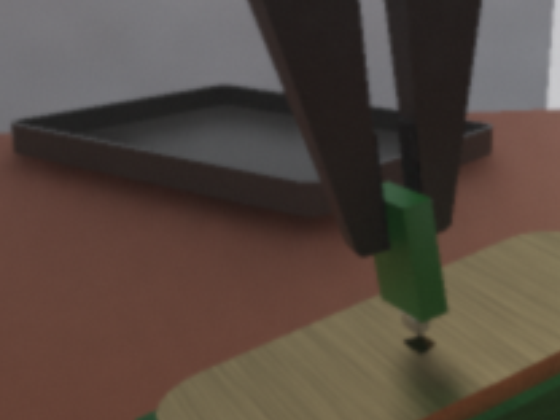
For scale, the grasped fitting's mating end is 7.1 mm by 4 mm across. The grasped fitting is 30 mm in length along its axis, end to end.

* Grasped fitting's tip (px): (418, 329)
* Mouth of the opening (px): (420, 343)
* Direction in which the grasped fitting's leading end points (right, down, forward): [0.14, 0.91, 0.38]
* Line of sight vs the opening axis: 60.1°
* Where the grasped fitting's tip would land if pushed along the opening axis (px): (420, 340)
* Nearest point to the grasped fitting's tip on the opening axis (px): (418, 332)
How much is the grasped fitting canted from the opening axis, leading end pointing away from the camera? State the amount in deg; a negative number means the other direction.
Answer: -3.3
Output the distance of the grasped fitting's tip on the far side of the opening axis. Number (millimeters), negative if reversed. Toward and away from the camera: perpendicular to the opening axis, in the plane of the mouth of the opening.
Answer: 1.2
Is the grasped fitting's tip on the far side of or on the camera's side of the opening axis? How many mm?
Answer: Far side, 1.2 mm
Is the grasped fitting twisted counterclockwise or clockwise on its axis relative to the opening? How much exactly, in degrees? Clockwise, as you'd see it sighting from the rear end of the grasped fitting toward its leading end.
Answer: Hard to tell from this view: probably between 30.0° clockwise and 8.0° counterclockwise. A closer look or another angle would help.
